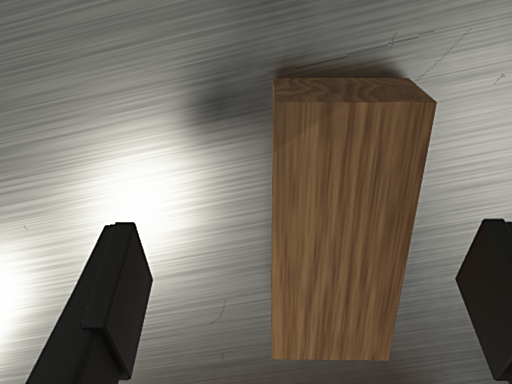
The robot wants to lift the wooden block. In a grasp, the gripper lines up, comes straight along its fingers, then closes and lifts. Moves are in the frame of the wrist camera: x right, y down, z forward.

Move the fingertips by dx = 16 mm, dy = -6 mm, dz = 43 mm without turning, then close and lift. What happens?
It's held firmly, and lifts cleanly.

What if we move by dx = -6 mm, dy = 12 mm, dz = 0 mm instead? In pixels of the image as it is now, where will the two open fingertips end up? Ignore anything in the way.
[123, 295] and [444, 294]

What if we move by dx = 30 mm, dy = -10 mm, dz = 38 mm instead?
[251, 212] and [498, 210]

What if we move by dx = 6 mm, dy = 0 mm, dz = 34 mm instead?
[186, 239] and [439, 237]
